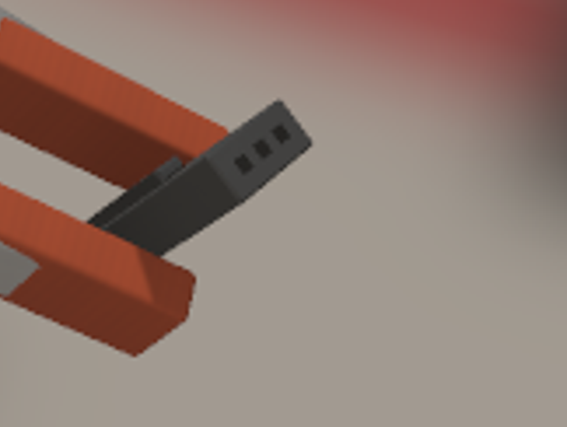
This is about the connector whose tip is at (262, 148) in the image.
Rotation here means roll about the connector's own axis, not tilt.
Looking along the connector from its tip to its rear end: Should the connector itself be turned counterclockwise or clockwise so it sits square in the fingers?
counterclockwise
